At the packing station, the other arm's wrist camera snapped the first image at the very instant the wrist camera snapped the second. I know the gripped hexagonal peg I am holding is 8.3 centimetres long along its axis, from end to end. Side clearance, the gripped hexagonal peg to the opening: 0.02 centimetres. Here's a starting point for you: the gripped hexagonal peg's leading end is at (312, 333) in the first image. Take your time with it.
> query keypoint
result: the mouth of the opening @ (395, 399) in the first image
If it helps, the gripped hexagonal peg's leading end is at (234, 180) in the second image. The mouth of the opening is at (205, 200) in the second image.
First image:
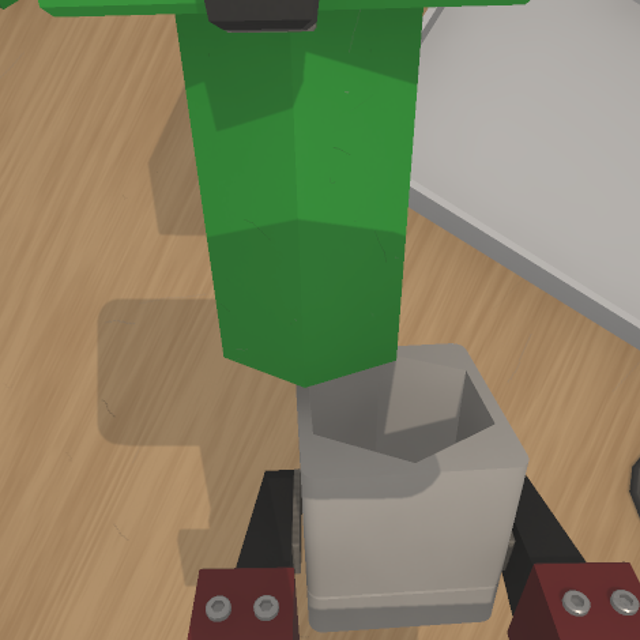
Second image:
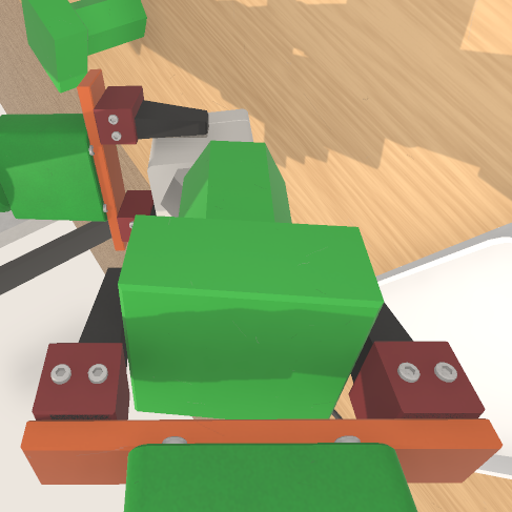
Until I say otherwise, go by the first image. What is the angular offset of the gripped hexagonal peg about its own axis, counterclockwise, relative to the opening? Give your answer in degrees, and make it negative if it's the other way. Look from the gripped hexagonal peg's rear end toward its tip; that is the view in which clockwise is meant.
-7
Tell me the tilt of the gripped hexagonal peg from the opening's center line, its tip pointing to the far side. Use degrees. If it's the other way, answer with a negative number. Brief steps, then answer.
If it were straight, the gripped hexagonal peg would be seen about 63° from end-on
It's seen about 60° from end-on
Its rear end leans 63 - 60 = 3° to the near side, so its tip points to the far side
Answer: 3
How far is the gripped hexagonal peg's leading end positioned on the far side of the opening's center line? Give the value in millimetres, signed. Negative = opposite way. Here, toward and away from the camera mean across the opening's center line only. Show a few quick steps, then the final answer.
The first image: tip at (312, 333), opening at (395, 399)
The second image: tip at (234, 180), opening at (205, 200)
Let g be the gap along the axis, d the offset away from the first image's camera, and s the offset to the right in the first image
s ≈ -17.5 mm
In the first image it looks 13.0 mm out along the axis: 0.83 g + 0.55 d + 0.05 s = 13.0
In the second image it looks 11.5 mm across the axis (right is positive): 1.0 d - 0.04 s = 11.5
Solving: g = 9.6 mm, d = 10.8 mm
Answer: 10.8
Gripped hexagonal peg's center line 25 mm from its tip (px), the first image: (309, 217)
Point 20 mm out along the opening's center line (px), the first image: (401, 310)
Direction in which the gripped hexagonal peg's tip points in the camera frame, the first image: [0.02, 0.79, 0.61]
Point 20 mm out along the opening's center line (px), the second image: (206, 230)
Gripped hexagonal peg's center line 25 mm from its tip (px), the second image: (234, 220)
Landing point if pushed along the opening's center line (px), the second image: (232, 166)
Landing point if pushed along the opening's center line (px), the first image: (313, 372)
